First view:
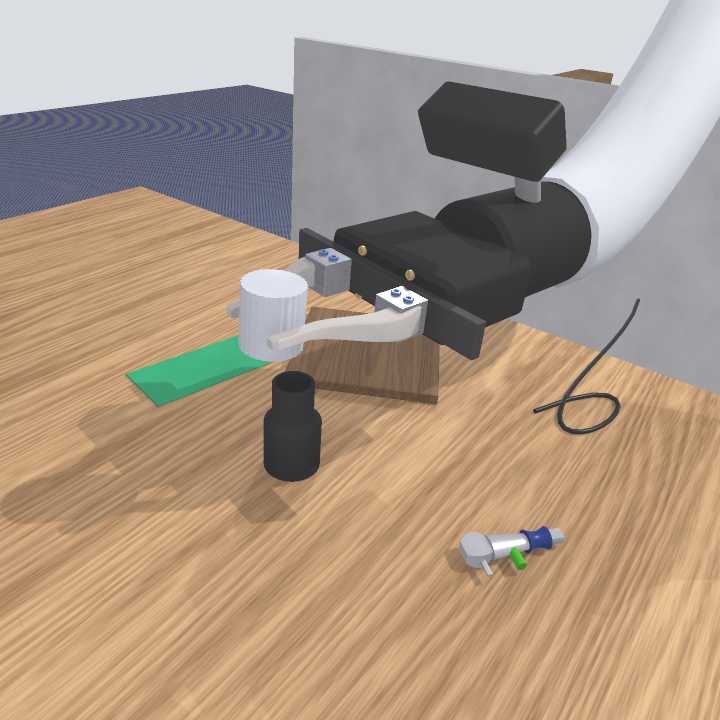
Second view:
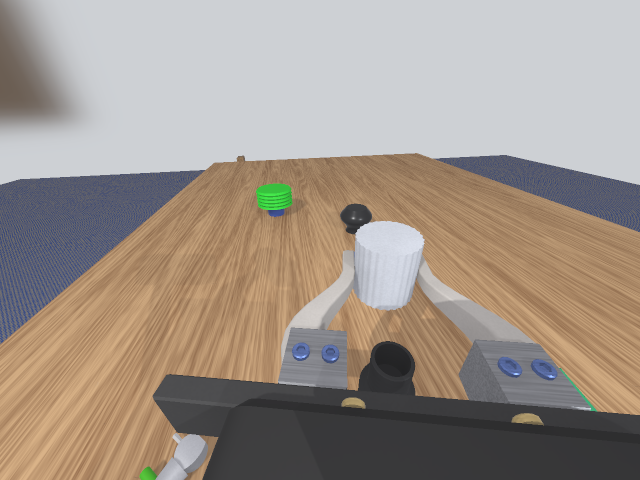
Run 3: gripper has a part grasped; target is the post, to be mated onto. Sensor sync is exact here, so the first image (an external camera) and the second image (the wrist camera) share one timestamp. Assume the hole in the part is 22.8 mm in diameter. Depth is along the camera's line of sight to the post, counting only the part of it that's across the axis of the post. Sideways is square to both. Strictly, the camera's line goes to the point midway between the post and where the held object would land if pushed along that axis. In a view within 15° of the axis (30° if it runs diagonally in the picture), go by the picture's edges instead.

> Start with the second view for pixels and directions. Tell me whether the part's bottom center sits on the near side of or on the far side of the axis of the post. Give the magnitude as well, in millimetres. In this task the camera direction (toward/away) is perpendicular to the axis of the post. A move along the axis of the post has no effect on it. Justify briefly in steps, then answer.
The second view: bottom at (381, 287), post at (392, 359)
The first view: bottom at (271, 344), post at (293, 382)
Let g be the gap along the axis, d the offset away from the second view's camera, and s the offset to the right in the second view
s ≈ -11.0 mm
In the second view it looks 29.3 mm out along the axis: 0.58 g + 0.81 d + 0.06 s = 29.3
In the first view it looks 16.4 mm out along the axis: 0.82 g - 0.19 d + 0.53 s = 16.4
Solving: g = 30.6 mm, d = 15.1 mm
Final answer: 15.1 mm to the far side
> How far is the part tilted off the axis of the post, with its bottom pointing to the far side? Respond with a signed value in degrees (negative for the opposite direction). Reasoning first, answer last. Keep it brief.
If it were straight, the part would be seen about 50° from end-on
It's seen about 47° from end-on
Its back end leans 50 - 47 = 3° to the near side, so its bottom points to the far side
Final answer: 3
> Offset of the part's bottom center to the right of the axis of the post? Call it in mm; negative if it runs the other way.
-11.0
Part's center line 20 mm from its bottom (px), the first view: (273, 304)
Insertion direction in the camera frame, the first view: [-0.07, 0.85, 0.53]
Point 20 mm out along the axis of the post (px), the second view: (398, 332)
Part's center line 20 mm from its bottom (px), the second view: (386, 255)
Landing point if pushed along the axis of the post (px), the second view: (375, 329)
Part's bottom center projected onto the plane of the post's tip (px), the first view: (271, 400)
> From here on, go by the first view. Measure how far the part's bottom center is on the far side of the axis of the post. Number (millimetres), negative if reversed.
-15.2
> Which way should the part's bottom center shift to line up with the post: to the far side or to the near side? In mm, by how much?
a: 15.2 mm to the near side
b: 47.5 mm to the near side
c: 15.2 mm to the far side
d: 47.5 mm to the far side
c
